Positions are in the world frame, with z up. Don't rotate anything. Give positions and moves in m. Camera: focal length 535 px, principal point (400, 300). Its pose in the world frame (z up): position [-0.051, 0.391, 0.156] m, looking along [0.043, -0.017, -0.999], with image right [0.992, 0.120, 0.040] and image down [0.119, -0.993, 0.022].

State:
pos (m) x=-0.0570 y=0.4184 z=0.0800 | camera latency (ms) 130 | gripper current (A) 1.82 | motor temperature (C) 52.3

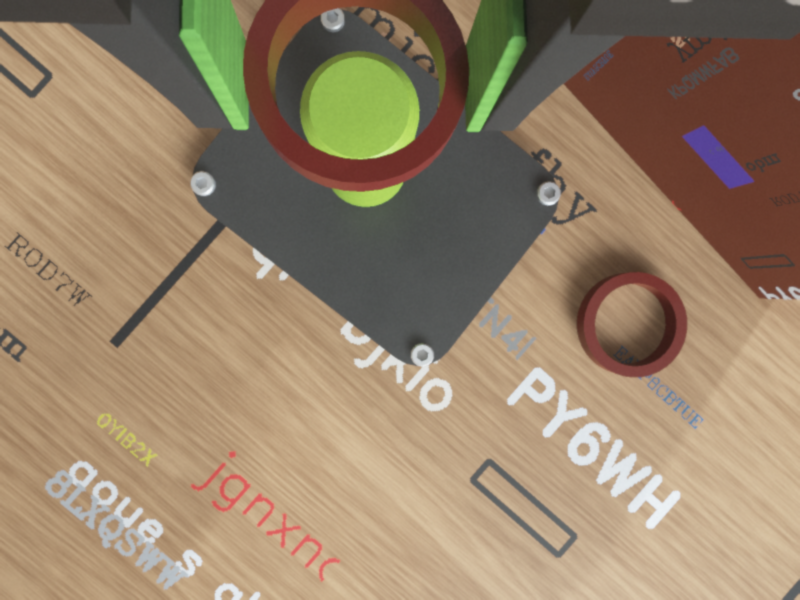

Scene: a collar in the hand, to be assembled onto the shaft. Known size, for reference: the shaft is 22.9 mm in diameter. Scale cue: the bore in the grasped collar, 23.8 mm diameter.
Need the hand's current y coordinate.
0.4184 m
